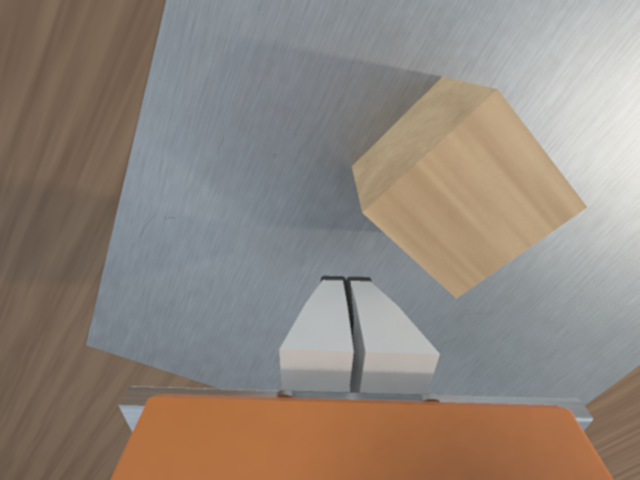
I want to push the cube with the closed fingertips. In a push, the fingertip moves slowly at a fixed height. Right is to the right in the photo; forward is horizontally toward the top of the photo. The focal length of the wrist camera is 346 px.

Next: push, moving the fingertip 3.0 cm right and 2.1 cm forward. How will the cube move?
It slides, and turns counterclockwise by about 20° (seen from above).

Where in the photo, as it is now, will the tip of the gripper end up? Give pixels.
(435, 244)

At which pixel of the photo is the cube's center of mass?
(449, 183)

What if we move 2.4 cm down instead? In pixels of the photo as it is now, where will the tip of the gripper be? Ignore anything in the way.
(342, 258)

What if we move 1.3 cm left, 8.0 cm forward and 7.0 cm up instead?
(270, 45)

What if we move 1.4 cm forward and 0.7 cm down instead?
(345, 249)

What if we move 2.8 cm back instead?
(342, 346)
